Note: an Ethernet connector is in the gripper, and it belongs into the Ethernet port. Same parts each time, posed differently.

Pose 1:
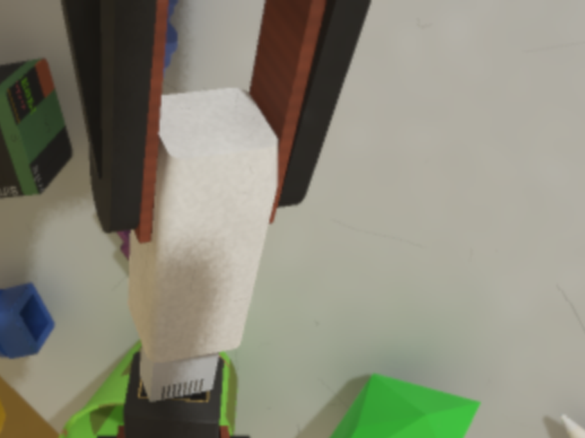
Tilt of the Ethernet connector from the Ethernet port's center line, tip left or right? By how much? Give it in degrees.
4 degrees left

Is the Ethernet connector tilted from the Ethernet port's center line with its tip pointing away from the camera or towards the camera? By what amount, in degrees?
5 degrees away

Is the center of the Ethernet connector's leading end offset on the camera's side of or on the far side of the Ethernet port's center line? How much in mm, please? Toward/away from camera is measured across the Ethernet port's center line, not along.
0 mm

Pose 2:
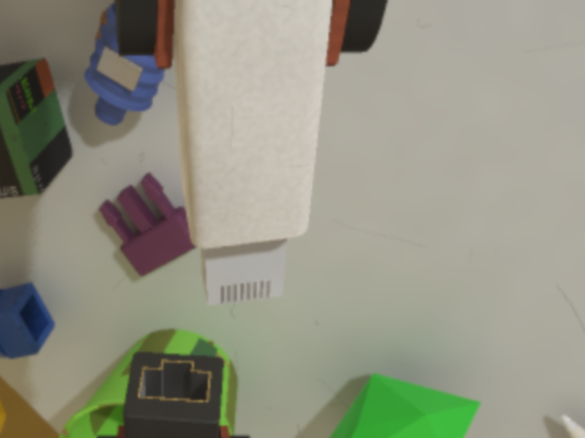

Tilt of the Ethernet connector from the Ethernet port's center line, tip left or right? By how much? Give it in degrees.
4 degrees right

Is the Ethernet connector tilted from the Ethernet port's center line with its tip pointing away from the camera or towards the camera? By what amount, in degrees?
7 degrees away

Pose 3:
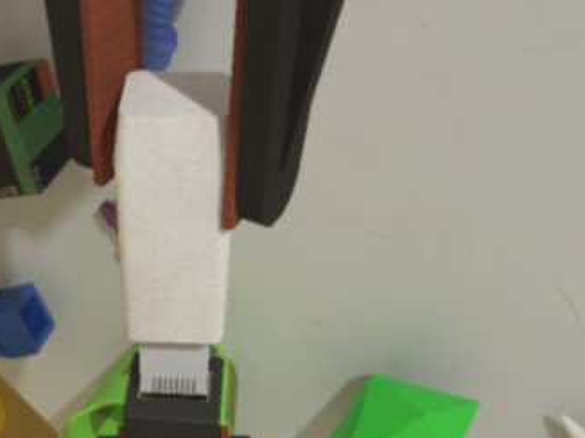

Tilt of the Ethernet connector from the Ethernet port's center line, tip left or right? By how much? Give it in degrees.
0 degrees

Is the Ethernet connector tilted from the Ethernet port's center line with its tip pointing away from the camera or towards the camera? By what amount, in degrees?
2 degrees towards

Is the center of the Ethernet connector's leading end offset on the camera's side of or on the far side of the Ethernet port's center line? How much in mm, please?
0 mm

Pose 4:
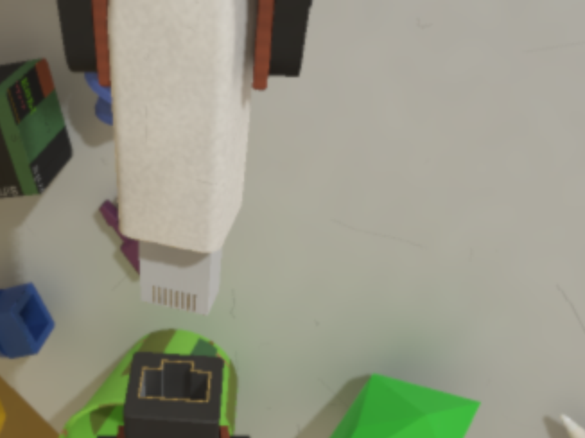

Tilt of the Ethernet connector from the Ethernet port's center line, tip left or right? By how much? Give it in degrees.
0 degrees

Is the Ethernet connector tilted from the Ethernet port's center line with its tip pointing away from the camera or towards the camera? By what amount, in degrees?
0 degrees

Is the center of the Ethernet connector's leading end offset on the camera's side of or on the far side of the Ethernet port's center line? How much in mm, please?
5 mm to the far side

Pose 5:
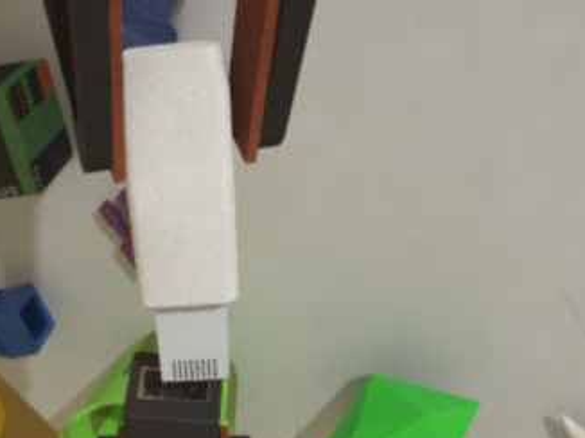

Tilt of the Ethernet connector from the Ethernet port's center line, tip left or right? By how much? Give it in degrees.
6 degrees right

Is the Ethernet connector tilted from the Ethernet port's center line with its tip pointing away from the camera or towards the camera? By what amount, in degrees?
19 degrees towards

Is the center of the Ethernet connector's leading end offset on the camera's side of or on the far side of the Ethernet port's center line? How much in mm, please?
0 mm

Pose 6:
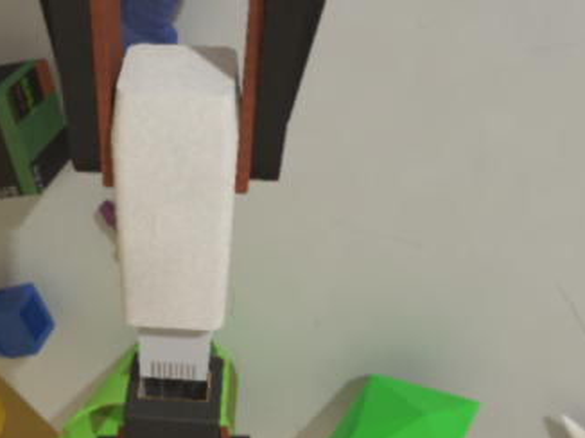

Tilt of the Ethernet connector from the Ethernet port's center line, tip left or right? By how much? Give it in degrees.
0 degrees

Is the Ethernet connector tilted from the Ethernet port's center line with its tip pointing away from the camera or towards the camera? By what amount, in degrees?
0 degrees

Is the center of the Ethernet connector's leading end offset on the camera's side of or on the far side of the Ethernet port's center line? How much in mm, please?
0 mm

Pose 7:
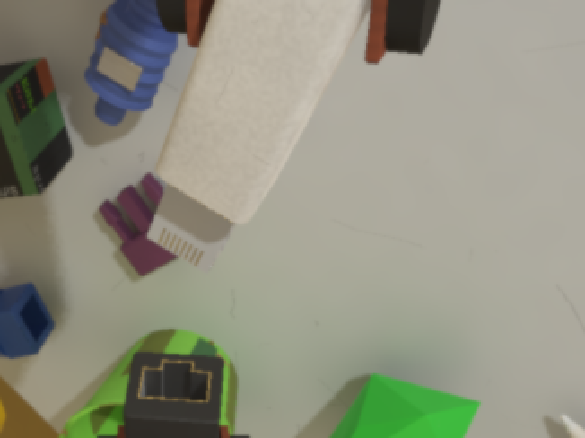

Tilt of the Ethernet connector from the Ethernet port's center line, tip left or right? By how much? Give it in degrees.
17 degrees left

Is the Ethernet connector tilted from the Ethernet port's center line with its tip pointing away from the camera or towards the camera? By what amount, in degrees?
10 degrees away

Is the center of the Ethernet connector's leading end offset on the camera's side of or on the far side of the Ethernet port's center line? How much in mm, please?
11 mm to the far side

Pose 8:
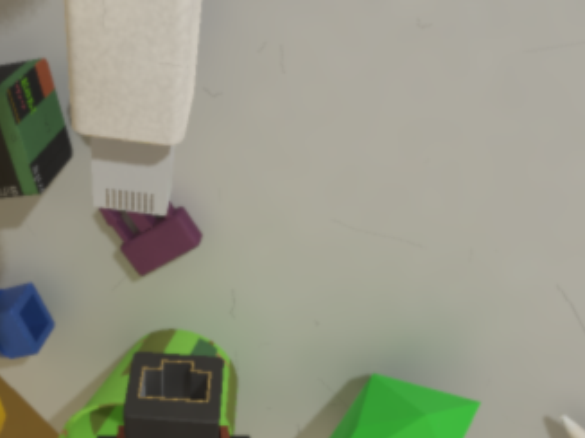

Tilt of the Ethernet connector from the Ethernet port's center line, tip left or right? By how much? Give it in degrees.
3 degrees left

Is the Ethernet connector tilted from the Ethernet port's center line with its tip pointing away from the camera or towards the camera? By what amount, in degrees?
6 degrees away

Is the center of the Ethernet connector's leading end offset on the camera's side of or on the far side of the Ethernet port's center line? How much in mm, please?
13 mm to the far side
